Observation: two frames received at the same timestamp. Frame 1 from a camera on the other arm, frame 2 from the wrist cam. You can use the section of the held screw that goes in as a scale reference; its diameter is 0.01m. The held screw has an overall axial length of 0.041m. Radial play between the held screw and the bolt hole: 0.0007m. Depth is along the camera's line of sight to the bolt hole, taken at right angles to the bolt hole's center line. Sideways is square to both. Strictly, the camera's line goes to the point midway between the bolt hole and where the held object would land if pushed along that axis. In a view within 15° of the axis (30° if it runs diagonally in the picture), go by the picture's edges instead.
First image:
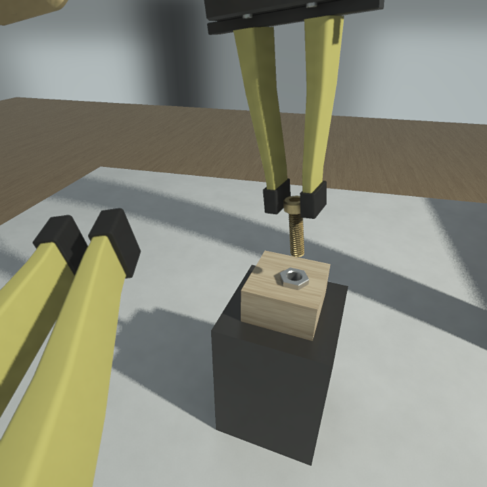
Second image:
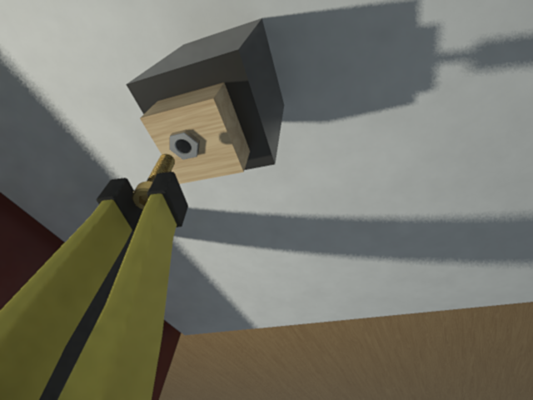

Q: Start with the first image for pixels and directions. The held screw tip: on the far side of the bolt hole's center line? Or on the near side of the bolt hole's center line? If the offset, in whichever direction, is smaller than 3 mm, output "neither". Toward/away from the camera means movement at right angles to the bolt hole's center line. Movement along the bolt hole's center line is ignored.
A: near side
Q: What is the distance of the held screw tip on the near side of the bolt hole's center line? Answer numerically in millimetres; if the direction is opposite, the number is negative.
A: +4
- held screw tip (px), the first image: (297, 253)
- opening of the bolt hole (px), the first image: (294, 275)
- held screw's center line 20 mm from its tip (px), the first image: (296, 228)
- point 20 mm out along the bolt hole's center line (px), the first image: (296, 253)
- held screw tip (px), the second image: (167, 160)
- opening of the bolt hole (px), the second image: (183, 146)
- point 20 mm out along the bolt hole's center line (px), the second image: (173, 162)
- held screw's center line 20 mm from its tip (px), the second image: (158, 177)
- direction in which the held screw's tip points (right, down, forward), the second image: [-0.02, -0.63, 0.78]
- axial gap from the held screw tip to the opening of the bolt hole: 22 mm
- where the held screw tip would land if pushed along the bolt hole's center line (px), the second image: (179, 142)
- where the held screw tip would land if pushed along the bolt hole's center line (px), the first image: (294, 278)
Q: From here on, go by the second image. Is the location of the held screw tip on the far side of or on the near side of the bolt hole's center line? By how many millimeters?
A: near side, 1 mm
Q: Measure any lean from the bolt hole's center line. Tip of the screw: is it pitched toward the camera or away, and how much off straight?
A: Away, 6°
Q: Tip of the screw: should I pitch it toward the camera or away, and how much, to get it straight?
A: Toward, 6°
